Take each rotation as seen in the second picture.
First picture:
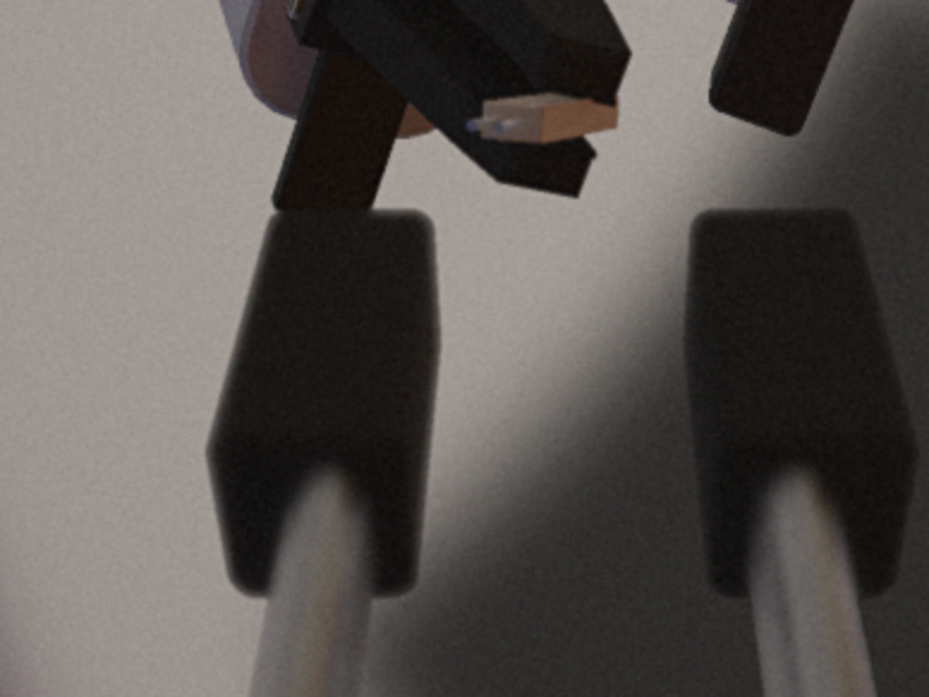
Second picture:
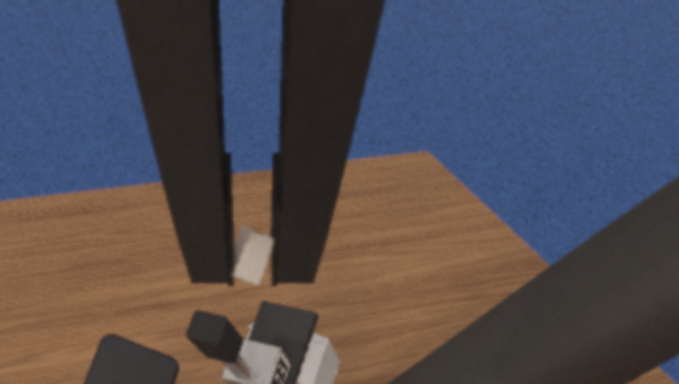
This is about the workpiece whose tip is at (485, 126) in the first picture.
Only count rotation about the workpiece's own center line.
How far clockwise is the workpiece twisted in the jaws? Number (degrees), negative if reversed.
21

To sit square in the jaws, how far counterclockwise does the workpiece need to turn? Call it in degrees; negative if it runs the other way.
21
